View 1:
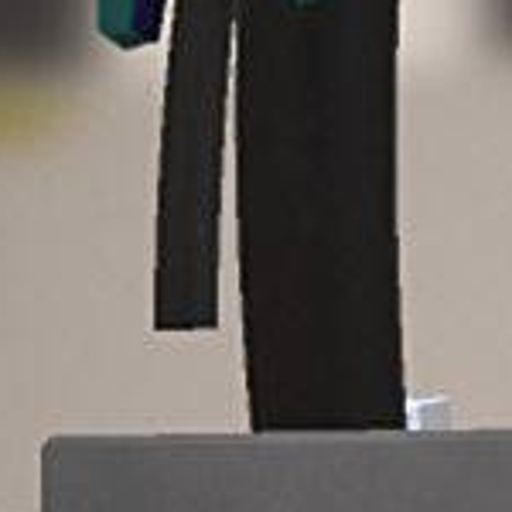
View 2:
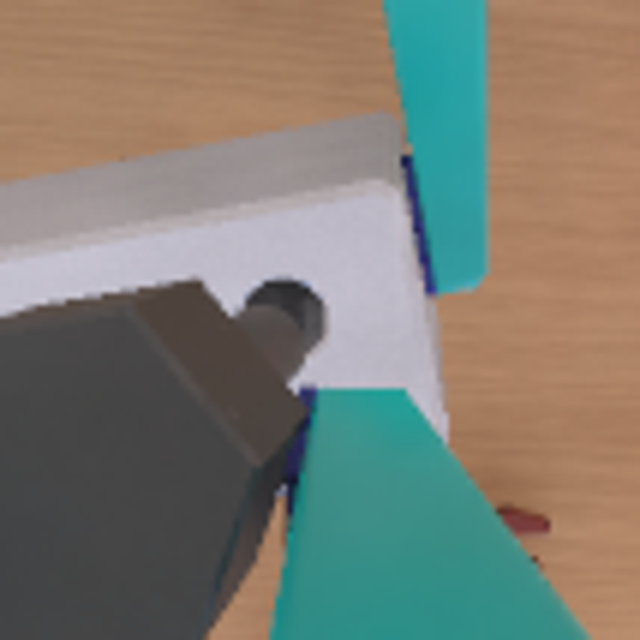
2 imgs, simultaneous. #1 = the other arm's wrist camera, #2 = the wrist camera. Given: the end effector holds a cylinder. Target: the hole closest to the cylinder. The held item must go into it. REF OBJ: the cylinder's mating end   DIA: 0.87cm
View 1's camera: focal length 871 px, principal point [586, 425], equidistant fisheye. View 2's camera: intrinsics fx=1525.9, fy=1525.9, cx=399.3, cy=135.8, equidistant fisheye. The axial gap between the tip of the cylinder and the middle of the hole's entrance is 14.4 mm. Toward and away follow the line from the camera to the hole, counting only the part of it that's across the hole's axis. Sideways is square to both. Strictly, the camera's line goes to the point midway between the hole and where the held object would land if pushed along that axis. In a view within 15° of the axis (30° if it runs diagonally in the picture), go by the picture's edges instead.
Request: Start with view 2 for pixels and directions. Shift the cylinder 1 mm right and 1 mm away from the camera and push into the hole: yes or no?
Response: No. Swing the cylinder's rear end 7.1° right and 9.5° away from the camera, pivoting on its leading end. Then make that move, and slide it straight in.
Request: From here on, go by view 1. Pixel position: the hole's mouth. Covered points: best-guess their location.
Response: [183, 441]
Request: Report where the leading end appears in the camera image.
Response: [186, 329]
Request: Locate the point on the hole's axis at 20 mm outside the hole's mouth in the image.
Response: [189, 290]
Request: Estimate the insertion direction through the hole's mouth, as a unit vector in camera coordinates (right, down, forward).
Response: [0.02, 1.00, -0.08]
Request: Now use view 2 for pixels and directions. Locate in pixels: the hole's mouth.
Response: [283, 321]
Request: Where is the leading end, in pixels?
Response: [263, 348]
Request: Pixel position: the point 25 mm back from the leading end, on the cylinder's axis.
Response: [214, 383]
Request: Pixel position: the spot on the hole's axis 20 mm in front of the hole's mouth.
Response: [269, 381]
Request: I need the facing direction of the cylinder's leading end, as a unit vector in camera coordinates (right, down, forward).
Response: [0.08, 0.02, 1.00]
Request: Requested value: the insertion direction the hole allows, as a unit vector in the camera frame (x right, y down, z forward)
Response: [0.00, -0.18, 0.98]
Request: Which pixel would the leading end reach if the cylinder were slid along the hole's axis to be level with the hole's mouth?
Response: [274, 307]
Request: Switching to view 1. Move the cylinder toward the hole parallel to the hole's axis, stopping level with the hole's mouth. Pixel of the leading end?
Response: [182, 440]
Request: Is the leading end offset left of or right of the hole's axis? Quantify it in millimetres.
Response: 0 mm
